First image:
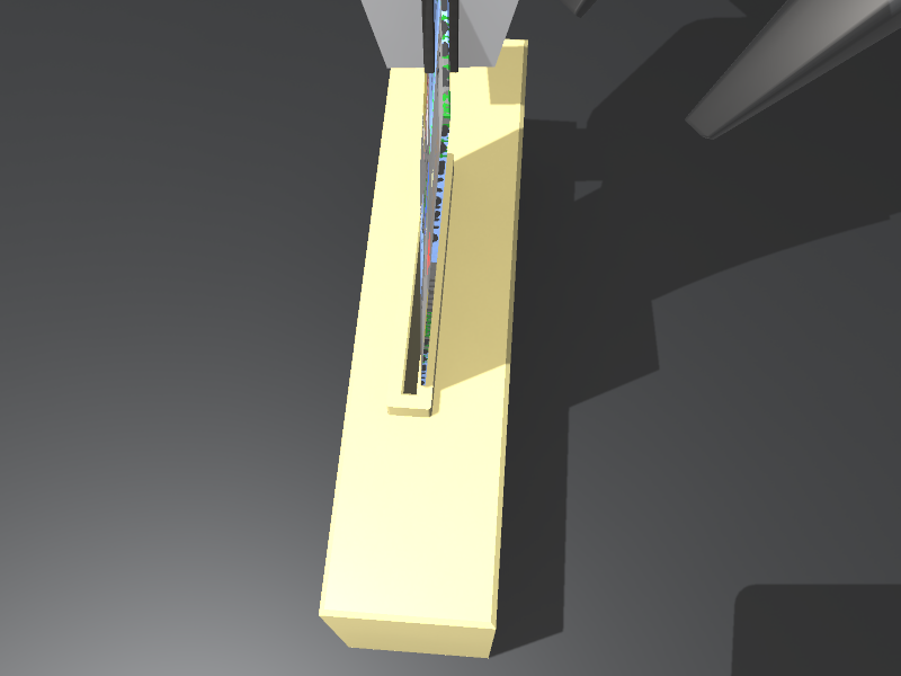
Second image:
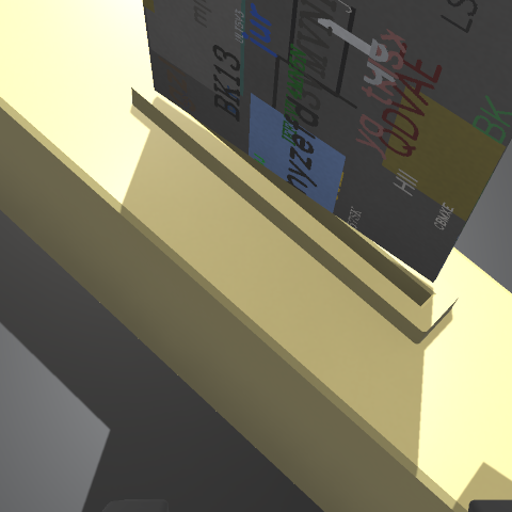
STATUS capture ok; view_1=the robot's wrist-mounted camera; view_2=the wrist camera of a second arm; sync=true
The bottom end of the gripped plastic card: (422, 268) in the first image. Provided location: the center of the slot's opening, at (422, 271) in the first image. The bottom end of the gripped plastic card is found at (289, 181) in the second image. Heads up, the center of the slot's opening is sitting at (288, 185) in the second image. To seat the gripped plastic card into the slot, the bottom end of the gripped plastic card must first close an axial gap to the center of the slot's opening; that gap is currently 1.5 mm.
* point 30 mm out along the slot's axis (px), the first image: (416, 193)
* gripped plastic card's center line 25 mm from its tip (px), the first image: (426, 203)
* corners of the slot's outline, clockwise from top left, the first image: (427, 163), (439, 164), (416, 393), (403, 392)
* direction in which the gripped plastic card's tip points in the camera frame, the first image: [-0.06, 0.42, 0.91]
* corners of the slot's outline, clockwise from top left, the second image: (157, 85), (168, 76), (432, 293), (421, 305)
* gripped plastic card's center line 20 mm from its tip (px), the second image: (298, 111)
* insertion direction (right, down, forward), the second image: [-0.06, 0.42, 0.91]
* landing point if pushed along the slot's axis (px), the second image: (288, 186)
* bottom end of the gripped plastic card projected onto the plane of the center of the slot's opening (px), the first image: (422, 271)

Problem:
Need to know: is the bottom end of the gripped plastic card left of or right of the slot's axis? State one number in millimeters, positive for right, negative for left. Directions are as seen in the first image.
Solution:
0.2

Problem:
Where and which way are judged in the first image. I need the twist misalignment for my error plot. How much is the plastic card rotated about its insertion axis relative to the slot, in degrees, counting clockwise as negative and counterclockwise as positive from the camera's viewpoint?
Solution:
5°

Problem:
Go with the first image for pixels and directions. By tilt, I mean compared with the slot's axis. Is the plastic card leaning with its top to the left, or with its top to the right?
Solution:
Top to the right

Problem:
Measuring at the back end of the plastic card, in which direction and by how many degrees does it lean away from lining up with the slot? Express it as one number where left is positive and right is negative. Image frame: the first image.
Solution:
-4°

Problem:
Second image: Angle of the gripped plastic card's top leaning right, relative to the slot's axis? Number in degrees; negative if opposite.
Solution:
-2

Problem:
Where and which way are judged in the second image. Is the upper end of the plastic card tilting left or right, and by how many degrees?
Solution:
Left, 2 degrees

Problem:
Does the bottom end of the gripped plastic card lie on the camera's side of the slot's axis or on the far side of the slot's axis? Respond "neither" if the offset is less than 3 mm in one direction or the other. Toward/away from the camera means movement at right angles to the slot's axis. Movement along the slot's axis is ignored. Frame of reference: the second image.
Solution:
neither
